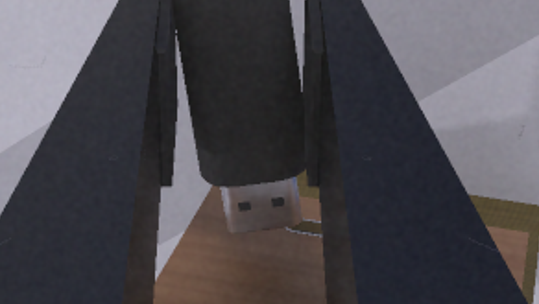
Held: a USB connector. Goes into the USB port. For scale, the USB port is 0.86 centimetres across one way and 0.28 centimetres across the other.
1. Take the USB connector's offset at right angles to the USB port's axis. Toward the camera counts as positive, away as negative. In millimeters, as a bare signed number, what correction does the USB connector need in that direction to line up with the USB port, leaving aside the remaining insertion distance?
-5.1

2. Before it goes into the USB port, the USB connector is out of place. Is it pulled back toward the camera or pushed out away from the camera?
Pulled back

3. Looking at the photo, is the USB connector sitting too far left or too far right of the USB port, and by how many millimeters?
Too far left, 6.4 mm

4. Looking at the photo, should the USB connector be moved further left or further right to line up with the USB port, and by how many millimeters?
Further right, 6.4 mm

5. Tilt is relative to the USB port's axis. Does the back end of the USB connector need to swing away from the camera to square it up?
No

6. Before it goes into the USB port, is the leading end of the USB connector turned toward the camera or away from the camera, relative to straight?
toward

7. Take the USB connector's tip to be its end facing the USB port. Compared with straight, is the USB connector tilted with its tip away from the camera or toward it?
It's tilted with its tip toward the camera.

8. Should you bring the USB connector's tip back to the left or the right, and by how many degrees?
The left, 11°

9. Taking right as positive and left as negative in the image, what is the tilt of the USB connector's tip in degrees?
11°

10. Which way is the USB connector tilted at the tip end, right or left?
Right

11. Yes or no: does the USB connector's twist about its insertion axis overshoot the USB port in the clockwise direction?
No

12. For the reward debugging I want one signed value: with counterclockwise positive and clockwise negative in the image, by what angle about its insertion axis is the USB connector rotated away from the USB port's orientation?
15°

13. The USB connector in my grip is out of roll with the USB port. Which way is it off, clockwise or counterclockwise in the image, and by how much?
Counterclockwise, by 15°.
